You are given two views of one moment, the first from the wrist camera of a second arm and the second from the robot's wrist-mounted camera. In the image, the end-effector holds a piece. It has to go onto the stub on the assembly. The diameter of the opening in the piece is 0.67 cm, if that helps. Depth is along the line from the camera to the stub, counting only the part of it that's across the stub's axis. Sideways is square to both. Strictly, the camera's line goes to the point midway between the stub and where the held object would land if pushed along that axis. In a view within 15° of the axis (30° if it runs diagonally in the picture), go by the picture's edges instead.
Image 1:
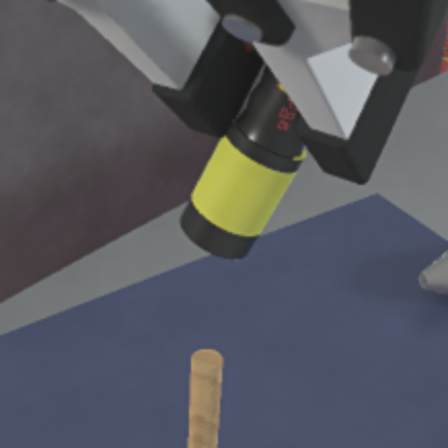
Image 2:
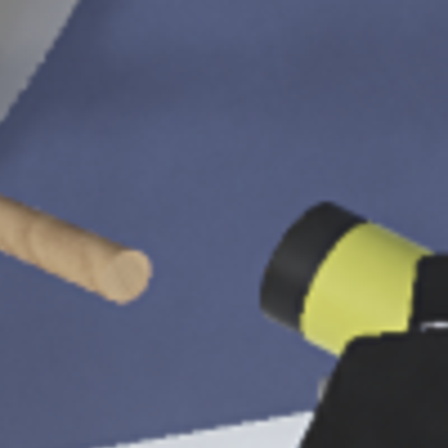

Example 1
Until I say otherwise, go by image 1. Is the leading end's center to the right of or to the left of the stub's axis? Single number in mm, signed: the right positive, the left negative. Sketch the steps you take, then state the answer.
Leading end at (214, 235), stub at (207, 358)
Gap along the axis ≈ 22.3 mm
Pushed straight on, it lands at (209, 330)
Its miss has a component of 1.1 px to the right
Scale that way ≈ 5.01 px/mm
Offset = 1.1 / 5.01 = 0.2 mm
Final answer: 0.2
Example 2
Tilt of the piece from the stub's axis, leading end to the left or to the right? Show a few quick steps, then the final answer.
Leading end at (214, 235)
20 mm back along its center line: (262, 148)
If it were straight, that would be at (218, 137)
The difference has a component of 44.5 px to the right
At about 5.67 px/mm, that's 44.5 / 5.67 = 7.8 mm
Its back end leans asin(7.8 / 20) = 23° that way, so its leading end points to the left
Final answer: Left
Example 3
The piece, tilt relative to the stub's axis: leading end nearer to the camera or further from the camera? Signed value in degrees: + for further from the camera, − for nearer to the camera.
0
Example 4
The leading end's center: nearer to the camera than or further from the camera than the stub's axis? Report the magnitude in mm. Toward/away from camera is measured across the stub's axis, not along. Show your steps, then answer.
Image 1: leading end at (214, 235), stub at (207, 358)
Image 2: leading end at (299, 259), stub at (126, 276)
Let g be the gap along the axis, d the offset away from image 1's camera, and s the offset to the right in image 1
s ≈ 0.2 mm
In image 1 it looks 23.2 mm out along the axis: 0.78 g + 0.63 d = 23.2
In image 2 it looks -9.1 mm across the axis (down is positive): -0.99 d + 0.16 s = -9.1
Solving: g = 22.3 mm, d = 9.2 mm
Final answer: Further, 9.2 mm
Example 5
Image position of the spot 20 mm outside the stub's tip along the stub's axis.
(211, 272)
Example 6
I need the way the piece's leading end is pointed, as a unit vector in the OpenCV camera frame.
[-0.42, 0.72, 0.56]
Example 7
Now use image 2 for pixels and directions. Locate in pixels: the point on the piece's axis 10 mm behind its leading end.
(375, 298)
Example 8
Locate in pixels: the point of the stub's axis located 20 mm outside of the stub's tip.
(237, 324)
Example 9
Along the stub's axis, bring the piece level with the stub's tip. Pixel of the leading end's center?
(174, 210)
